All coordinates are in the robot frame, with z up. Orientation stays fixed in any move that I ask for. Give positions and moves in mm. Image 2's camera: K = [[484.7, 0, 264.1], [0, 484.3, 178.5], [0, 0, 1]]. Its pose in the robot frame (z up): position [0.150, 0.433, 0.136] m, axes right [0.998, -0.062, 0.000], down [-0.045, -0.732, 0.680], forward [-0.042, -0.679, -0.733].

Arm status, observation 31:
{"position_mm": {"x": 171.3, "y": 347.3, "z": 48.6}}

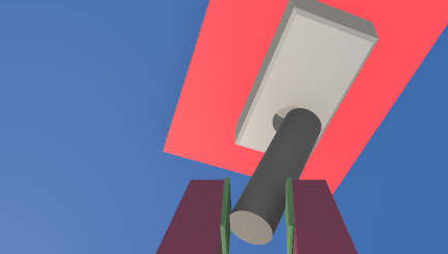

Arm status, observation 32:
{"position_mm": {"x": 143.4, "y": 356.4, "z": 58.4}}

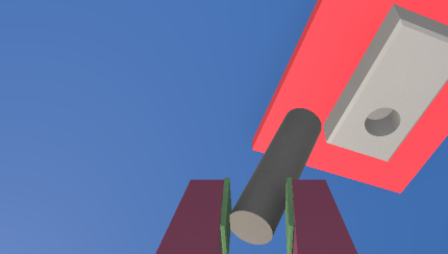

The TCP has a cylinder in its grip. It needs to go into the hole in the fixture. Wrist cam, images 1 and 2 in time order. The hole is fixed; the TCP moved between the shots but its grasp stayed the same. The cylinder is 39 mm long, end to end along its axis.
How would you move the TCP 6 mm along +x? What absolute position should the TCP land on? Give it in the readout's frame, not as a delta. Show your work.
Now at {"x": 143.4, "y": 356.4, "z": 58.4}
Move by {"x": 6.0, "y": 0.0, "z": 0.0}
x: 143.4 + 6.0 = 149.4
y: 356.4 + 0.0 = 356.4
z: 58.4 + 0.0 = 58.4
Final answer: {"x": 149.4, "y": 356.4, "z": 58.4}

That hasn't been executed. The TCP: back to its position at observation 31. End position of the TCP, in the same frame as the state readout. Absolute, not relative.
{"x": 171.3, "y": 347.3, "z": 48.6}
